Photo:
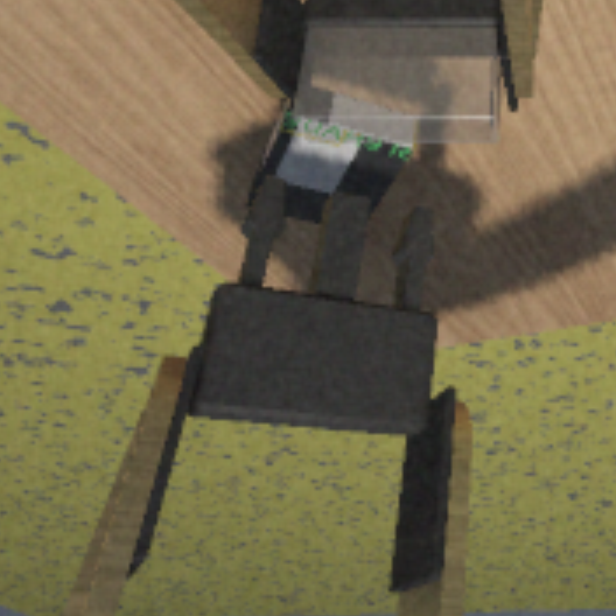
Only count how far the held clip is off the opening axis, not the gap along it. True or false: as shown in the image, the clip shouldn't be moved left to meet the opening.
True
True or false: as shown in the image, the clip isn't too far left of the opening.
False
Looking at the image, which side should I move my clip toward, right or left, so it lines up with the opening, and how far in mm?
Right, 8.2 mm
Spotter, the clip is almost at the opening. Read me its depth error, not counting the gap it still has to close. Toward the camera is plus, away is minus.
-3.9 mm
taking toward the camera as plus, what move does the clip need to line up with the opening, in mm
+3.9 mm
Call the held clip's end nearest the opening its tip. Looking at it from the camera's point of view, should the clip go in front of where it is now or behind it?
front
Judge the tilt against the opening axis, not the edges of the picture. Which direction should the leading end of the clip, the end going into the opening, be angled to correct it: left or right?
left
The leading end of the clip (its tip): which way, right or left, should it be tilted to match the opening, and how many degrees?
Left, 2°
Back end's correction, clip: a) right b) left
a
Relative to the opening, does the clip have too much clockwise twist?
Yes.
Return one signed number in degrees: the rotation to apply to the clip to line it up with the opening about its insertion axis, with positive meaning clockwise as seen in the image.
-28
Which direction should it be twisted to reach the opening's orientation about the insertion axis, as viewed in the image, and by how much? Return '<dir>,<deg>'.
counterclockwise,28
